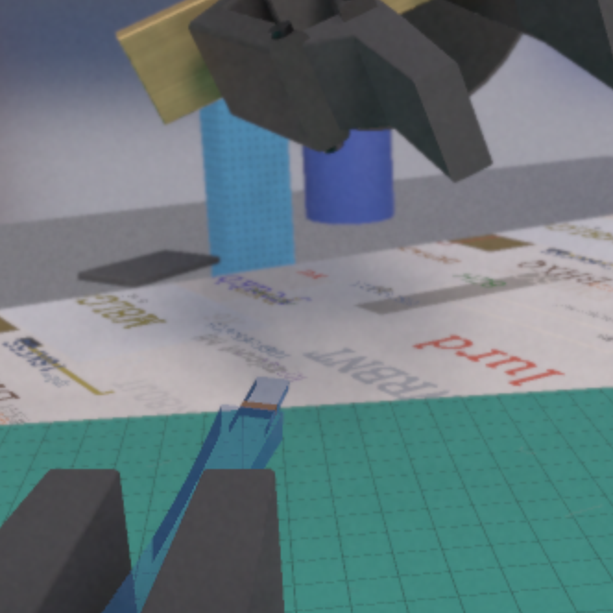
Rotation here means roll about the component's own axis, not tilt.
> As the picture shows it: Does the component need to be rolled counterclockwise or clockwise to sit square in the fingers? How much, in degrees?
5.9 degrees counterclockwise
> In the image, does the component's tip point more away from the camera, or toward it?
away
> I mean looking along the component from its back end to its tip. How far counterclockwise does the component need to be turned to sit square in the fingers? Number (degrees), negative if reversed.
5.9
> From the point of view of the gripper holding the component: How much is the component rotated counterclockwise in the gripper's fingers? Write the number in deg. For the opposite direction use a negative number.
-5.9
